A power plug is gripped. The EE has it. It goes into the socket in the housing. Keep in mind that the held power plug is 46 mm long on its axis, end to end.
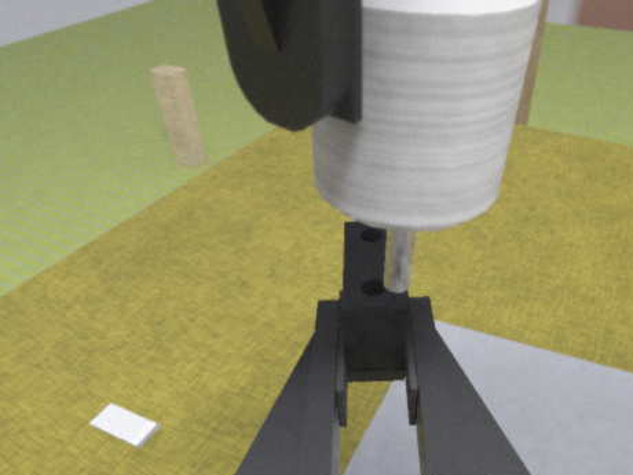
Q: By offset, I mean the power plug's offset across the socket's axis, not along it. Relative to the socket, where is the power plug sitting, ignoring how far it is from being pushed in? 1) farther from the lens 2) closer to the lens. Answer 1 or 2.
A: 2
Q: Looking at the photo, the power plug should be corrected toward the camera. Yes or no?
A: No
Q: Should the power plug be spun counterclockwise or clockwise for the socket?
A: Counterclockwise
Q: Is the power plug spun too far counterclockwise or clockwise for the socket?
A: Clockwise
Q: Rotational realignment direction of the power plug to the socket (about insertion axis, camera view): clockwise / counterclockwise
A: counterclockwise
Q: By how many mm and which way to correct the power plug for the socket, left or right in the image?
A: 5.3 mm left
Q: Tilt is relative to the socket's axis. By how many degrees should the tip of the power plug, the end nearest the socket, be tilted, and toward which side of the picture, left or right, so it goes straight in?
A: 3.5° to the right
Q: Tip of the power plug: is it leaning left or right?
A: Left.
